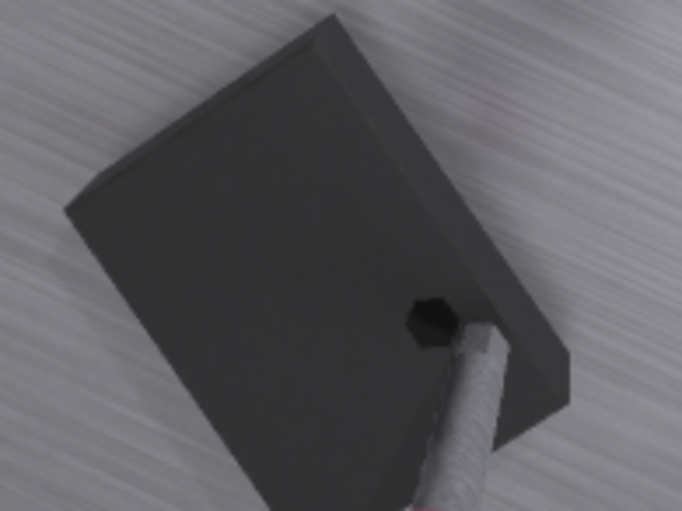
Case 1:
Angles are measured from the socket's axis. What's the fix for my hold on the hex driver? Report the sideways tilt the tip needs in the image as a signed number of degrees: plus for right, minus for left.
-3.2°
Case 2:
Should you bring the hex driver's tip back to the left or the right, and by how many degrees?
The left, 3.2°
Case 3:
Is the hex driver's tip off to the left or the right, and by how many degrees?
The right, 3.2°
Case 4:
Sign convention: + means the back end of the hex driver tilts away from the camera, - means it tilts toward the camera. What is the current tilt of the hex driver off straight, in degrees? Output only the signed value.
+3.1
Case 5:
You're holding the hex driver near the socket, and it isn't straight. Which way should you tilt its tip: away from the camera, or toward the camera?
away
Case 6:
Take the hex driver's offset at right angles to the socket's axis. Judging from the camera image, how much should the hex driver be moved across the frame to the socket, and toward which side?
9.5 mm toward the left
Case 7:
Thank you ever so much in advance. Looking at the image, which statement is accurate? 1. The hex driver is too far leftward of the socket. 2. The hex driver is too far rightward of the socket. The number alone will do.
2
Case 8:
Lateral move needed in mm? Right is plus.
-9.5 mm
